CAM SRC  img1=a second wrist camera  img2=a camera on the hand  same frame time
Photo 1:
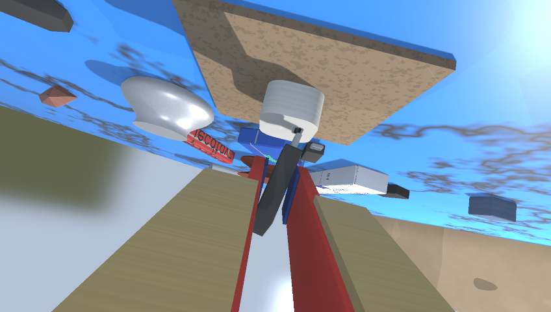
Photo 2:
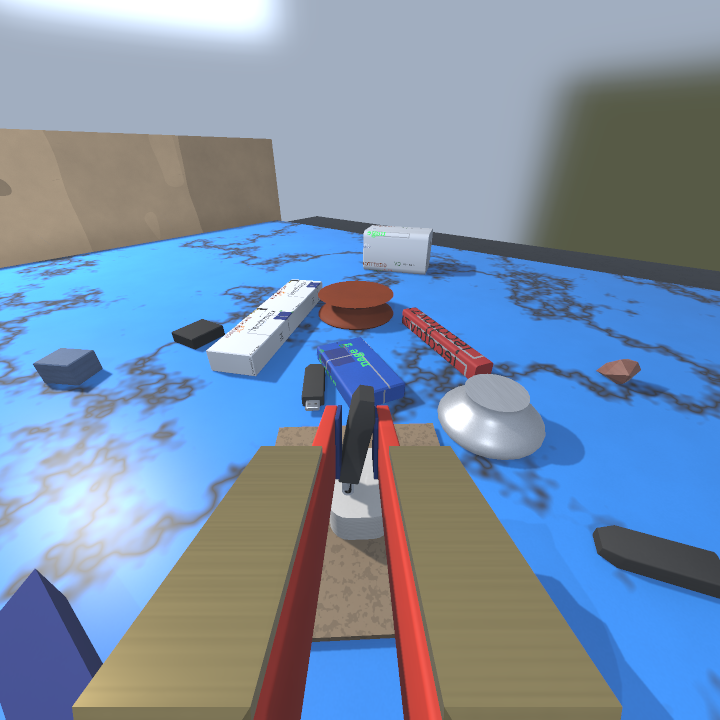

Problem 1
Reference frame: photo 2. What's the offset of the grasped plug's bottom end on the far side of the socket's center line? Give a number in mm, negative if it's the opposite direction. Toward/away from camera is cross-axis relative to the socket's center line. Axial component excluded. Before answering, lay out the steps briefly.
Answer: Photo 2: leading end at [346, 481], socket at [347, 483]
Photo 1: leading end at [298, 135], socket at [297, 130]
Let g be the gap along the axis, d the offset away from photo 2's camera, and s the offset to the right in photo 2
s ≈ -0.7 mm
In photo 2 it looks 0.8 mm out along the axis: 0.6 g + 0.8 d = 0.8
In photo 1 it looks 1.9 mm out along the axis: 0.95 g + 0.32 d - 0.02 s = 1.9
Solving: g = 2.2 mm, d = -0.7 mm
=> -0.7
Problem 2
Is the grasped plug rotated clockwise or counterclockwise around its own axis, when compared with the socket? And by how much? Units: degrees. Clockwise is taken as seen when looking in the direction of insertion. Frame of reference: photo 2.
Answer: Clockwise, 2 degrees
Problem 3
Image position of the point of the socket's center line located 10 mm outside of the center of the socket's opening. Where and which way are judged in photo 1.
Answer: [292, 152]
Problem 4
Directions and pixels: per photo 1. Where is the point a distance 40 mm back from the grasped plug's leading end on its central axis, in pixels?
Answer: [260, 223]
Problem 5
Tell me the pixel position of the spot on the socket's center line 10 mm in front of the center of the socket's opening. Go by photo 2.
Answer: [347, 466]
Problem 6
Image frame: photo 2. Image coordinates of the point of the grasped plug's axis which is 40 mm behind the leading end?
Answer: [364, 402]
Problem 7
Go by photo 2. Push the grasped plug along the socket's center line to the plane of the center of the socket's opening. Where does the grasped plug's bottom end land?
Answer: [346, 485]
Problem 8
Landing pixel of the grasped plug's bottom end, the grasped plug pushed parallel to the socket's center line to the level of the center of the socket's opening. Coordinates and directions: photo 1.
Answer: [299, 130]
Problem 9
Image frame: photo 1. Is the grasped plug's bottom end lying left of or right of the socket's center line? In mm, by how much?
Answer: Right, 0.7 mm
